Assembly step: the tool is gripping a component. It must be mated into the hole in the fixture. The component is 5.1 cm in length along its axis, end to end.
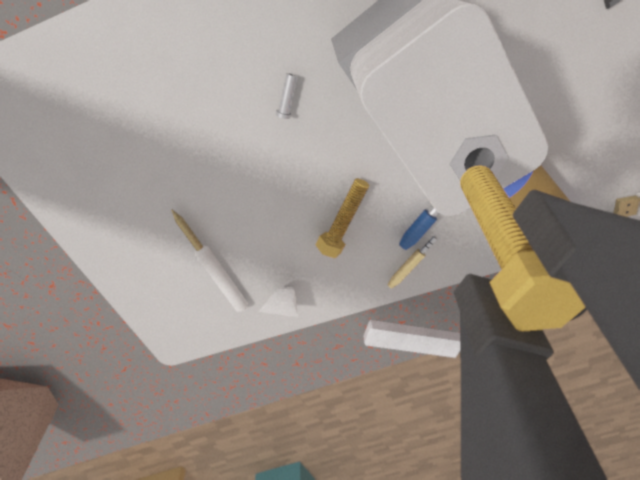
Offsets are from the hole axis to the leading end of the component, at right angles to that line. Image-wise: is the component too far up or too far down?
Too far up
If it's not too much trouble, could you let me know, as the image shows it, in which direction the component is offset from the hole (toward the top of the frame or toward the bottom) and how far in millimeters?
Toward the top of the frame, 2.9 mm
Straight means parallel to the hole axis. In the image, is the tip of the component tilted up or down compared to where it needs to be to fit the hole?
up
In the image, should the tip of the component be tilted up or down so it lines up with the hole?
down
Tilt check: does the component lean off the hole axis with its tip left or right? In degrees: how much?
2 degrees right
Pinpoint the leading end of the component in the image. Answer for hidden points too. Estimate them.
(476, 179)
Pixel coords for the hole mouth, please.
(479, 161)
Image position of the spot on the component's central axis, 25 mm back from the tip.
(504, 230)
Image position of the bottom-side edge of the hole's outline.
(476, 175)
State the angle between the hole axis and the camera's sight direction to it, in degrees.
31
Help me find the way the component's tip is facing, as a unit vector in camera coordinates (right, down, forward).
[0.00, -0.61, 0.79]
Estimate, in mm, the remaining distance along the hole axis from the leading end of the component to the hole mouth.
20.0 mm
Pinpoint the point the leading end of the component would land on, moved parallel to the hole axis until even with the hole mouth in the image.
(456, 153)
